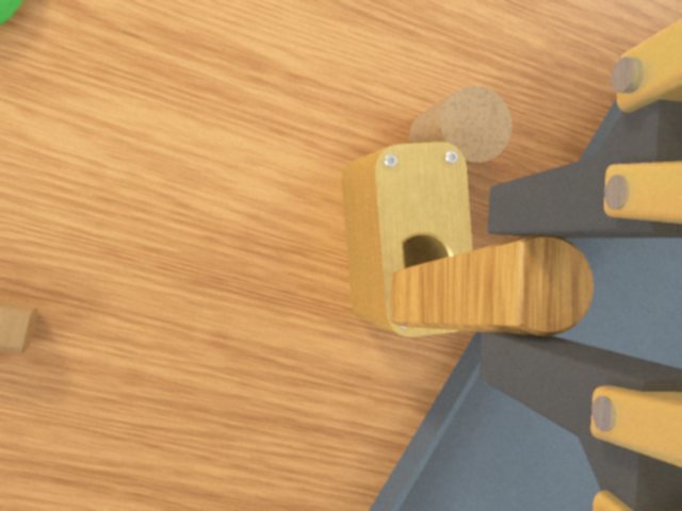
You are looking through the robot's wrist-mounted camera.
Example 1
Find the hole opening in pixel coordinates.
[423, 264]
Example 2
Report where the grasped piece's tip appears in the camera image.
[406, 298]
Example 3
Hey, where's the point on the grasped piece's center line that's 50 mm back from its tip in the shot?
[455, 293]
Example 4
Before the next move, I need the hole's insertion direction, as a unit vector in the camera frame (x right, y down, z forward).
[-0.24, -0.02, 0.97]
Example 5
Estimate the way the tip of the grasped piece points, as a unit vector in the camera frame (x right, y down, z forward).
[-0.15, 0.08, 0.99]
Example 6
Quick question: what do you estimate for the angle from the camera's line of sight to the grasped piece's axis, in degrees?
13.9°
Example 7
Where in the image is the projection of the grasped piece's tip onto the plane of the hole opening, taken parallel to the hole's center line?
[387, 293]
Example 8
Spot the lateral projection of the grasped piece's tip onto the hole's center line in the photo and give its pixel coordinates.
[445, 266]
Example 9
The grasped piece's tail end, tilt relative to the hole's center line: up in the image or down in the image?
Up
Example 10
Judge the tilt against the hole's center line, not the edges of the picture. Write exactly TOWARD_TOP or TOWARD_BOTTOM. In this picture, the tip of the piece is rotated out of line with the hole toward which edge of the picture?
TOWARD_BOTTOM
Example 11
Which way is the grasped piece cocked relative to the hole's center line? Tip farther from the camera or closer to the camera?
Farther
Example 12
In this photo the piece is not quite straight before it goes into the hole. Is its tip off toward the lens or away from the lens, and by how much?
Away from the lens, 6.3°
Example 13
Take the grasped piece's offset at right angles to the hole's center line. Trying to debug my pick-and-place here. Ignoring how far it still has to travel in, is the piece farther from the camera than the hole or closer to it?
Closer
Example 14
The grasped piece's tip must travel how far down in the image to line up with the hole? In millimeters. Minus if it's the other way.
-11.7
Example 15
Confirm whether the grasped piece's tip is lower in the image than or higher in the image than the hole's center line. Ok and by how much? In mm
Lower, 11.7 mm
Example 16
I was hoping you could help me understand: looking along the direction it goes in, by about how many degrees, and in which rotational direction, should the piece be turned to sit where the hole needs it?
7.9° counterclockwise
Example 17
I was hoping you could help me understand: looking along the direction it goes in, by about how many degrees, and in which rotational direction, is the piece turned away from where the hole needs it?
7.9° clockwise
